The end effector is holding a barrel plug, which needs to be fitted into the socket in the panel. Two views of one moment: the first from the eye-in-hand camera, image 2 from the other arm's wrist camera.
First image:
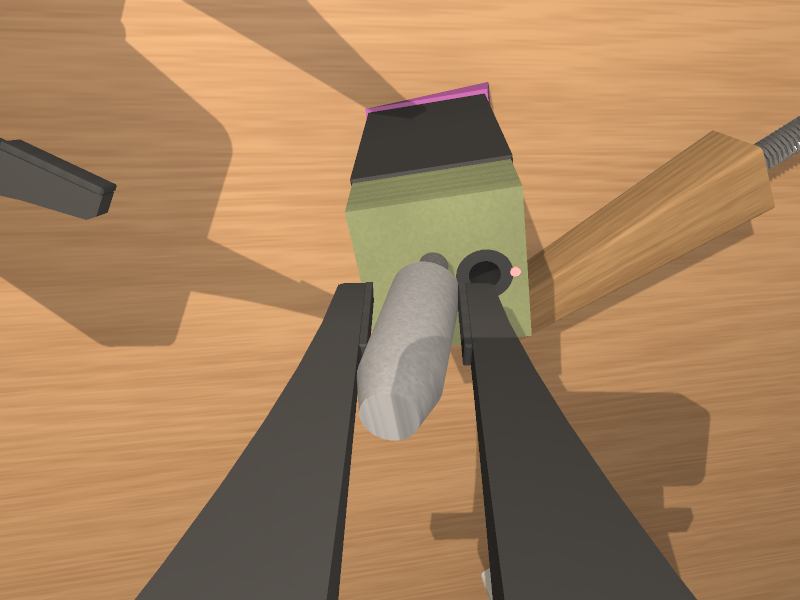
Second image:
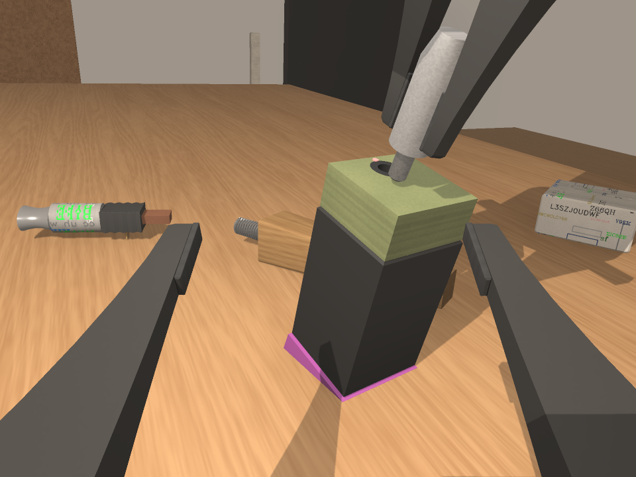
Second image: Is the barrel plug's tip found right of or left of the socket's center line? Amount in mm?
3.4 mm right

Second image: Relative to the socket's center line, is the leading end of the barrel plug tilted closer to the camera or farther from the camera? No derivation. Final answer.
Farther

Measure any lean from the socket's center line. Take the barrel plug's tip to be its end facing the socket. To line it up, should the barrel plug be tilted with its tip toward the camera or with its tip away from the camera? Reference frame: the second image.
Tilt it 8° with its tip toward the camera.

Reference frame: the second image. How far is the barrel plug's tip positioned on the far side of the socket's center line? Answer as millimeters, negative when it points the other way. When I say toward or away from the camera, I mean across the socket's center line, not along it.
-10.0

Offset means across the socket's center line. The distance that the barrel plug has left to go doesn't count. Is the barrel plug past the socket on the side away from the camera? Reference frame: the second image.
No

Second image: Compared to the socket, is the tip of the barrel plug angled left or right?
Left.

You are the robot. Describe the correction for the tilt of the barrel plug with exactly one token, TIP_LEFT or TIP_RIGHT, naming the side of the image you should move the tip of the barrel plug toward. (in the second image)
TIP_RIGHT

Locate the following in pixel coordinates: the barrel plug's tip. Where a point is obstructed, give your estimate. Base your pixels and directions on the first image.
(434, 263)

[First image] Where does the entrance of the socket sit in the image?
(484, 275)

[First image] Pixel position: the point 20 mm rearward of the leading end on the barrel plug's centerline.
(417, 321)

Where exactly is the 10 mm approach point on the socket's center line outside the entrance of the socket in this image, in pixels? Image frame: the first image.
(490, 302)

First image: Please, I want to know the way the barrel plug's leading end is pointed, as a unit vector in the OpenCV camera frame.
[0.18, -0.51, 0.84]

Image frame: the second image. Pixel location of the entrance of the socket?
(387, 168)

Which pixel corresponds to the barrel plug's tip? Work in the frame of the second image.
(396, 177)

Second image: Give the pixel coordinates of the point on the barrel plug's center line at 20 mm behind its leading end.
(421, 117)

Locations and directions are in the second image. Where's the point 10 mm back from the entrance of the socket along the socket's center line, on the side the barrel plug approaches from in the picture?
(395, 138)

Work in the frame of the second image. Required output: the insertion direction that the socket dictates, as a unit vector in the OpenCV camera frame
[-0.17, 0.83, 0.53]

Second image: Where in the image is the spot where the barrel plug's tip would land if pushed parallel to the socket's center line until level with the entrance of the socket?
(394, 184)

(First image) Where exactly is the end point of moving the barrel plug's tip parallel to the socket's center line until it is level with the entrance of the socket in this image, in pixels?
(433, 258)

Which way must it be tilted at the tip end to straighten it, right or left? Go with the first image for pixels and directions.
left
